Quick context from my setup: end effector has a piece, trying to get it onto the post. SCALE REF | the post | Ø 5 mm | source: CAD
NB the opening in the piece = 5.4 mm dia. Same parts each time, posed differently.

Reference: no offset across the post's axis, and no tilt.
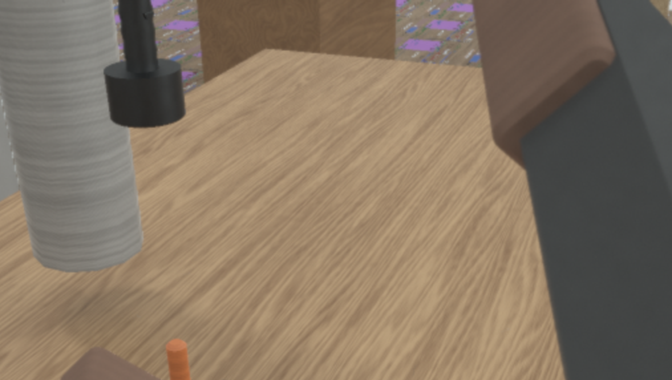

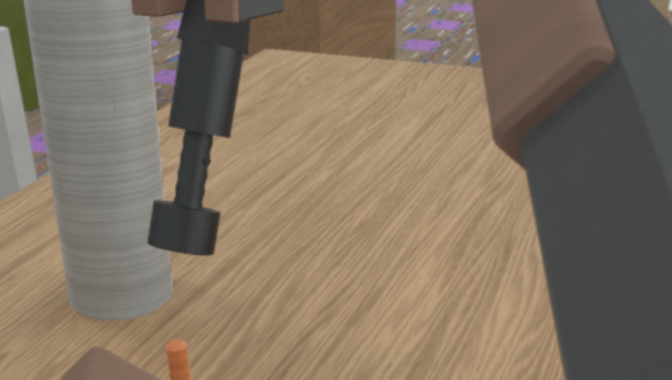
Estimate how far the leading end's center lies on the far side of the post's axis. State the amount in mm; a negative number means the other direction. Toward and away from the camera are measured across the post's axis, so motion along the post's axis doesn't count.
5.2
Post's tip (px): (175, 342)
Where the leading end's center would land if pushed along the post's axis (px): (189, 329)
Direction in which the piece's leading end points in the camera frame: [-0.19, 0.97, 0.16]

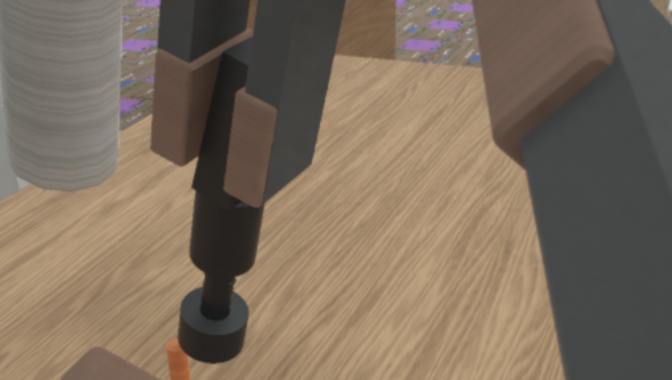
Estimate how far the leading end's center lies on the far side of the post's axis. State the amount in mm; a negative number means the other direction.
-5.0
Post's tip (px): (175, 342)
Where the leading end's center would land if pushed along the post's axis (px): (211, 348)
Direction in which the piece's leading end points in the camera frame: [-0.19, 0.69, 0.70]

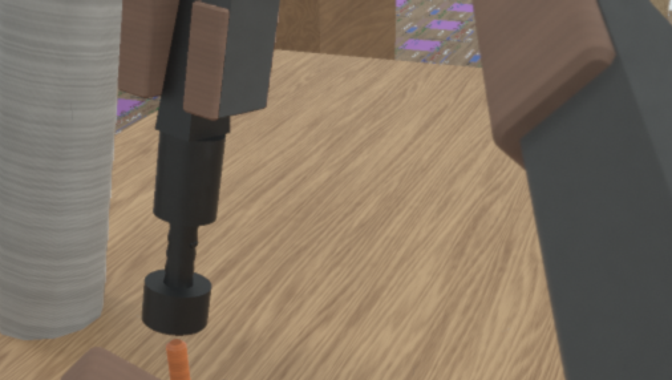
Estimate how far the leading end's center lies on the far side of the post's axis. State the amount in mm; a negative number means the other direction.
1.1
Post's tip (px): (175, 342)
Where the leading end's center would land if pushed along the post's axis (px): (176, 339)
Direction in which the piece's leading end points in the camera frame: [-0.17, 0.89, 0.43]

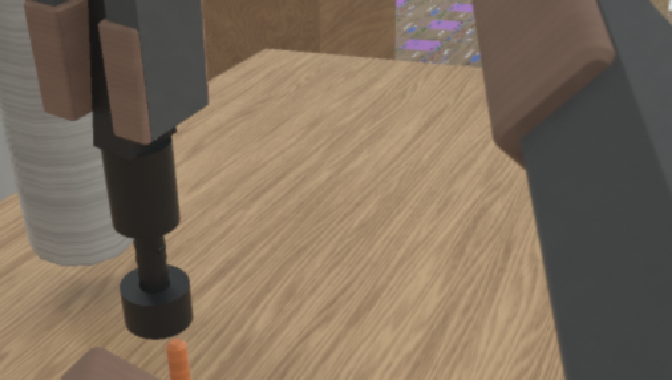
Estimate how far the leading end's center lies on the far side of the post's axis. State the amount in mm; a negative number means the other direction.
-3.4
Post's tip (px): (175, 342)
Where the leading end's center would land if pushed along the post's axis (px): (163, 350)
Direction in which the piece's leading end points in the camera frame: [-0.03, 0.77, 0.63]

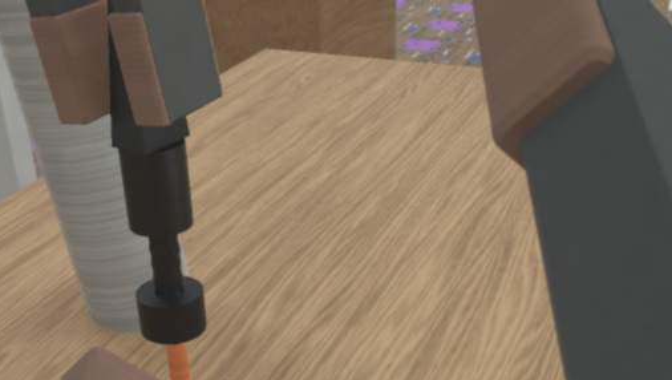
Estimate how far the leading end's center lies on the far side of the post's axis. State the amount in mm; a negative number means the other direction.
0.0
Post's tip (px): (175, 342)
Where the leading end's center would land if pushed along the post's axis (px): (175, 342)
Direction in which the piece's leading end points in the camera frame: [0.01, 0.86, 0.51]

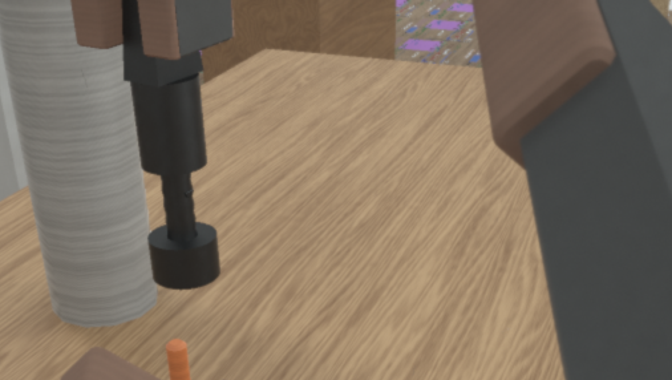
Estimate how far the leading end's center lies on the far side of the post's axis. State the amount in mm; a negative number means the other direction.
1.1
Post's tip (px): (175, 342)
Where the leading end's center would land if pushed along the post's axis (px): (193, 337)
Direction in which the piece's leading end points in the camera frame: [0.01, 0.87, 0.50]

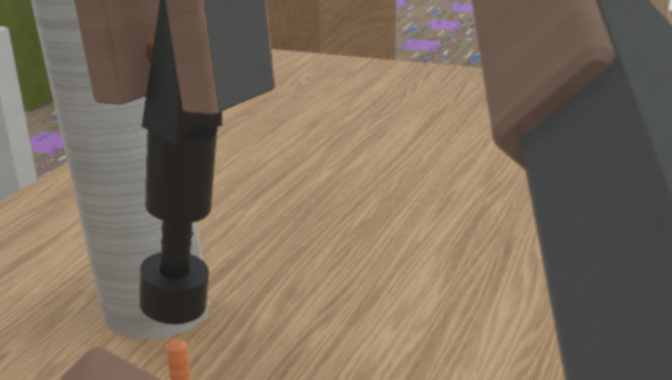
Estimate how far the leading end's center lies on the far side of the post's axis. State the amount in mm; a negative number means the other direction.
1.4
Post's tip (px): (175, 342)
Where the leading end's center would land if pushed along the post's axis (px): (177, 338)
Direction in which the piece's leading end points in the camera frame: [-0.16, 0.79, 0.60]
